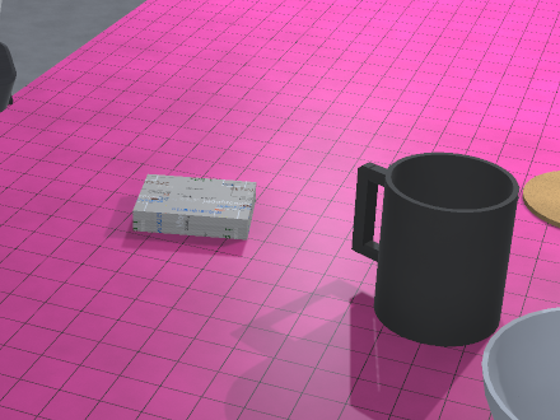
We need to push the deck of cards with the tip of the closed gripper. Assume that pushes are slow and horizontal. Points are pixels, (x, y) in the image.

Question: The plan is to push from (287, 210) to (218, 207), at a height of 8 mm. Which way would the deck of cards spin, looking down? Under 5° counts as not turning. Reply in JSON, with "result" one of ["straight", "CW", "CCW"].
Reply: {"result": "straight"}

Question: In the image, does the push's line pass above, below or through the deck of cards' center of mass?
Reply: Through it

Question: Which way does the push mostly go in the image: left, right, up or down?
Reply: left
